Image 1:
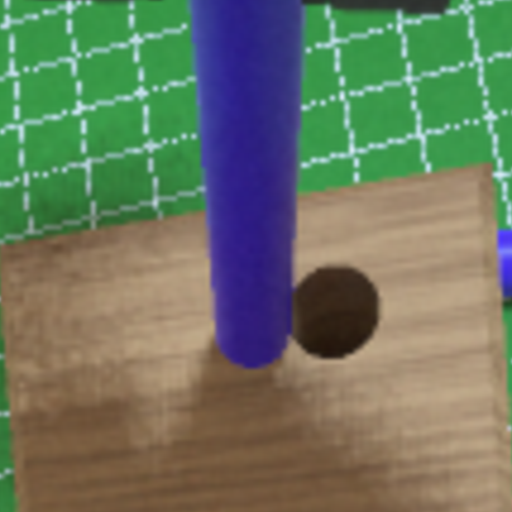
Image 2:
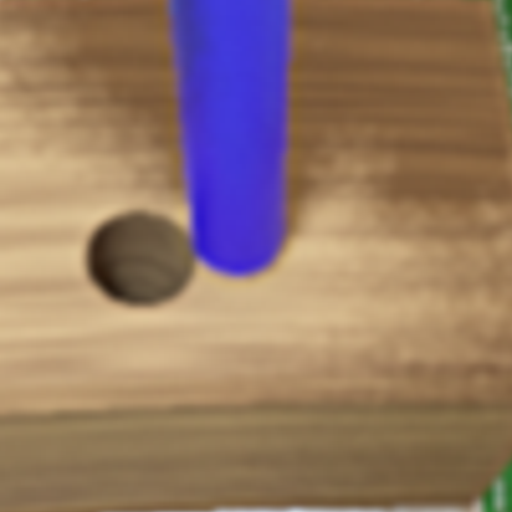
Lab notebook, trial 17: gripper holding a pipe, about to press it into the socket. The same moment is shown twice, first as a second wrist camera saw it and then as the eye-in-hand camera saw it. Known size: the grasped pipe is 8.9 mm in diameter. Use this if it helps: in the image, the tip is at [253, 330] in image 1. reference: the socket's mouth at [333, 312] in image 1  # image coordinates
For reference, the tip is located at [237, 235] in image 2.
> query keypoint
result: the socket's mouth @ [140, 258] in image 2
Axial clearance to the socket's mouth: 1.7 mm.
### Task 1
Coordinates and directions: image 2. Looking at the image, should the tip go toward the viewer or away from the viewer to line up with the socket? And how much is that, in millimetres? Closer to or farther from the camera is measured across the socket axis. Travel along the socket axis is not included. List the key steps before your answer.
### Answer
Image 2: tip at [237, 235], socket at [140, 258]
Image 1: tip at [253, 330], socket at [333, 312]
Let g be the gap along the axis, d the offset away from image 2's camera, and s the offset to the right in image 2
s ≈ 8.8 mm
In image 2 it looks 3.5 mm out along the axis: 0.46 g + 0.89 d - 0.05 s = 3.5
In image 1 it looks 0.2 mm out along the axis: 0.41 g - 0.86 d + 0.3 s = 0.2
Solving: g = 1.6 mm, d = 3.6 mm
Answer: toward, 3.6 mm
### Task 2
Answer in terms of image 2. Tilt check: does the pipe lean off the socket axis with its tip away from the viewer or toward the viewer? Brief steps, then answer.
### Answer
Tip at [237, 235]
30 mm back along its center line: [232, 81]
If it were straight, that would be at [278, 70]
The difference has a component of 18.0 px toward the viewer
At about 9.8 px/mm, that's 18.0 / 9.8 = 1.8 mm
Its rear end leans asin(1.8 / 30) = 3° that way, so its tip points away from the viewer
Answer: away
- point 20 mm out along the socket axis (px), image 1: [319, 225]
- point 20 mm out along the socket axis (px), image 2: [154, 156]
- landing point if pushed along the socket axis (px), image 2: [235, 243]
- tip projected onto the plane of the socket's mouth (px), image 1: [255, 336]
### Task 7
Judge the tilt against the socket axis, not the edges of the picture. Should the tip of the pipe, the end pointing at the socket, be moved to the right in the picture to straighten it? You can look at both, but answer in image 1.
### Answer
Yes
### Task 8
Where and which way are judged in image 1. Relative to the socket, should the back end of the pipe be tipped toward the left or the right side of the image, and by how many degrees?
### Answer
Toward the left side, 8 degrees
